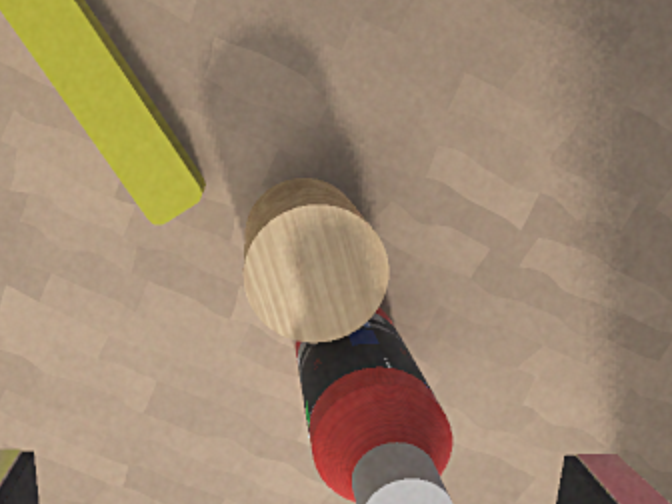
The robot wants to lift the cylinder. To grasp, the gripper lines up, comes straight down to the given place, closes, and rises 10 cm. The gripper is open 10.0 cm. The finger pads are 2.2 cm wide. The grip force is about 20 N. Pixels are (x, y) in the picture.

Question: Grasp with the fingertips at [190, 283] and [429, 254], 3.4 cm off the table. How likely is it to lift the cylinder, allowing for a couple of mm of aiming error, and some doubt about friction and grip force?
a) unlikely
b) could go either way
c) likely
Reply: c
